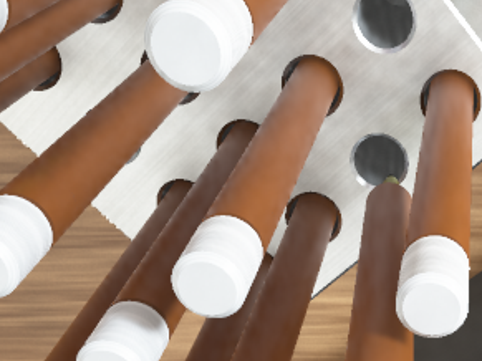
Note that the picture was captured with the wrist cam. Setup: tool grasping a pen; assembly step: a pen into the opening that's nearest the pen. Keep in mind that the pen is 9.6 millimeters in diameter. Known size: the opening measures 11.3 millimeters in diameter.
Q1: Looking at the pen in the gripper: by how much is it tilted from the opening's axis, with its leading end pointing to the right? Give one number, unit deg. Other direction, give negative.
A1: -2
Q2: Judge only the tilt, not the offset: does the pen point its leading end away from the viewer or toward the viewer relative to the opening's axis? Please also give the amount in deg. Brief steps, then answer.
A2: If it were straight, the pen would be seen about 21° from end-on
It's seen about 17° from end-on
Its rear end leans 21 - 17 = 4° toward the viewer, so its leading end points away from the viewer
Answer: Away, 4 degrees
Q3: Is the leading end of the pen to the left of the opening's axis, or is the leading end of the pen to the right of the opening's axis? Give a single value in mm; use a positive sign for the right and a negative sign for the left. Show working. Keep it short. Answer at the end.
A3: Leading end at (391,175), opening at (379,162)
Gap along the axis ≈ 2.6 mm
Pushed straight in, it lands at (392,171)
Its miss has a component of 15.1 px to the right
Scale that way ≈ 4.61 px/mm
Offset = 15.1 / 4.61 = 3.3 mm
Answer: 3.3
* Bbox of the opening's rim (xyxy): [353, 136, 405, 187]
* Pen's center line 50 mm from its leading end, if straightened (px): (369,279)
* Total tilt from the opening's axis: 5 degrees
